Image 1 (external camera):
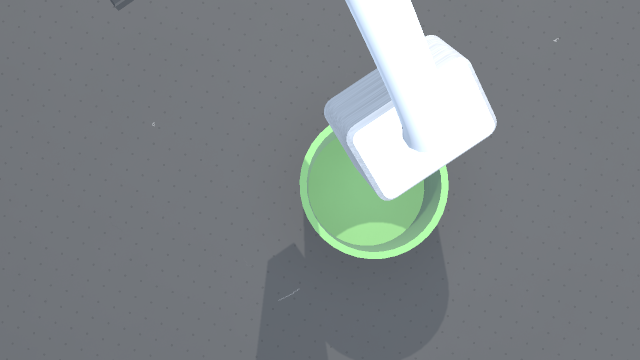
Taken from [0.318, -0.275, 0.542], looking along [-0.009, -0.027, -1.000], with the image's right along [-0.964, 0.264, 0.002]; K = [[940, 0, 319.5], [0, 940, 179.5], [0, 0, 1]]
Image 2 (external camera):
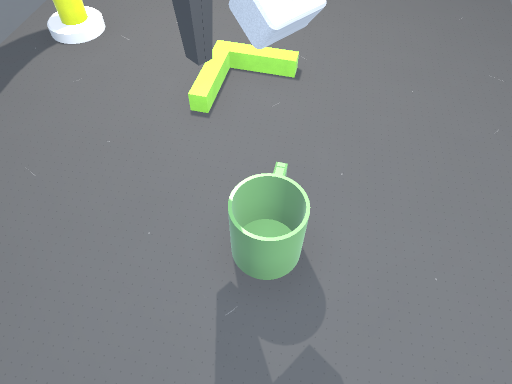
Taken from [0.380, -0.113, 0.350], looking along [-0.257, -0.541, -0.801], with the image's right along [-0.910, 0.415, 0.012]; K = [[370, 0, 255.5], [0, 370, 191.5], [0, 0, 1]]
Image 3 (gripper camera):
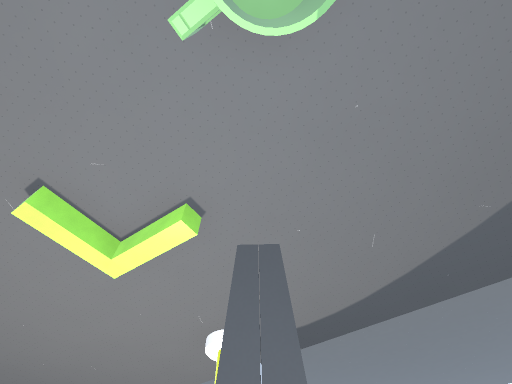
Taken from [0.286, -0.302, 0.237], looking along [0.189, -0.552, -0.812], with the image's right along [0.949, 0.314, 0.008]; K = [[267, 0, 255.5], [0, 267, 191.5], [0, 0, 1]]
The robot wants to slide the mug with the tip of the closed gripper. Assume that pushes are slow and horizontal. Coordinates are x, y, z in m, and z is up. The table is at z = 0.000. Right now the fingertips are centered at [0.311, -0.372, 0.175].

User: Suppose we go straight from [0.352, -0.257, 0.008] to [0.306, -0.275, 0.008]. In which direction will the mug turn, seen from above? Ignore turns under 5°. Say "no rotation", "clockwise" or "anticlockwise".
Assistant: no rotation
